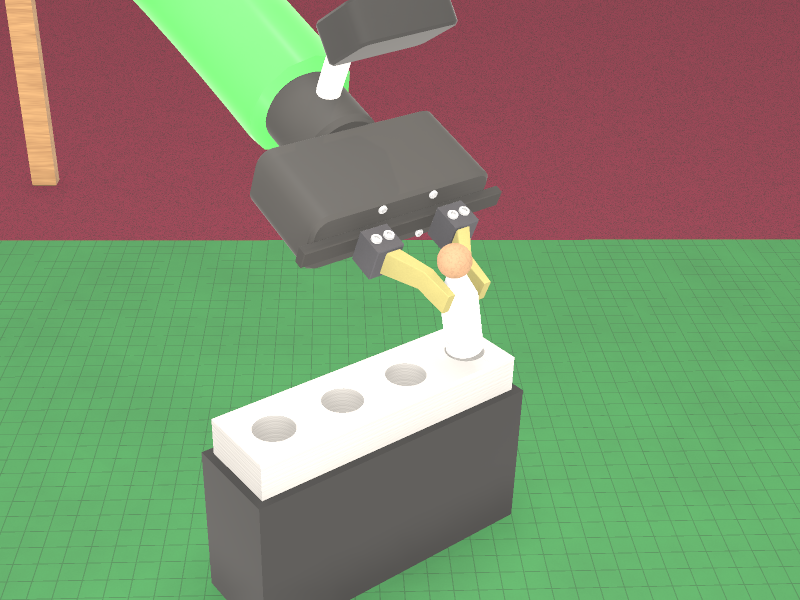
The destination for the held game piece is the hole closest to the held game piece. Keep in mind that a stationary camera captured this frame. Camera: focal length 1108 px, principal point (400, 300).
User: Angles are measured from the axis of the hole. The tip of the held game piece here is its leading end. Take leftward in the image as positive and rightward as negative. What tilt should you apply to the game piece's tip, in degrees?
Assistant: 8°
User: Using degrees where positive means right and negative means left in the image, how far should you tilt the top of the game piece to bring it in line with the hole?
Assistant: 8°
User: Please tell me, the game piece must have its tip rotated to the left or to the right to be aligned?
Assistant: To the left.
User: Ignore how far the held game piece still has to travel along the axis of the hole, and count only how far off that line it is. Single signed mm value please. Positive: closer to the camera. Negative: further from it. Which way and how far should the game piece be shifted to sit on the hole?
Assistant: -14.2
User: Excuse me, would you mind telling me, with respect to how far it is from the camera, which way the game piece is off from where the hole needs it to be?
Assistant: Too near the camera
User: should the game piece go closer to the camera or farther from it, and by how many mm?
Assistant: farther from the camera, 14.2 mm
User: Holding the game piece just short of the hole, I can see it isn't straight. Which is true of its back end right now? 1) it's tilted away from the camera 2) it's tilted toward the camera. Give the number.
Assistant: 2
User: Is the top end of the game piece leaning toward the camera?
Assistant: Yes
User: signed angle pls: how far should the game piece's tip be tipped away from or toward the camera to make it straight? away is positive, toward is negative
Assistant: -7°
